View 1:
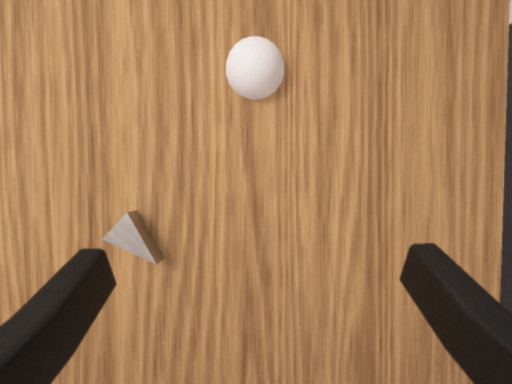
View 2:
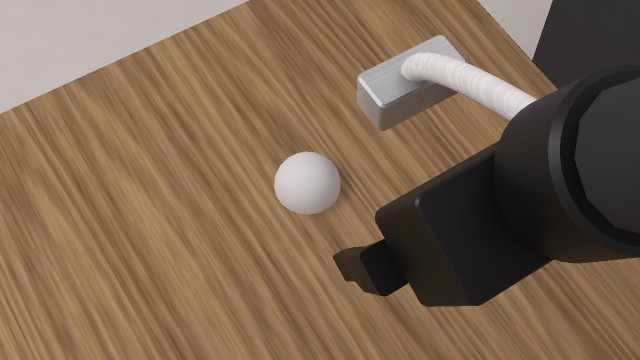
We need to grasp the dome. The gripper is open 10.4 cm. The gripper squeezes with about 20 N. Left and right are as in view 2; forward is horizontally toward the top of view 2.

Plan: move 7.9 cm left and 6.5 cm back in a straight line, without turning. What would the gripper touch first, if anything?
Nothing
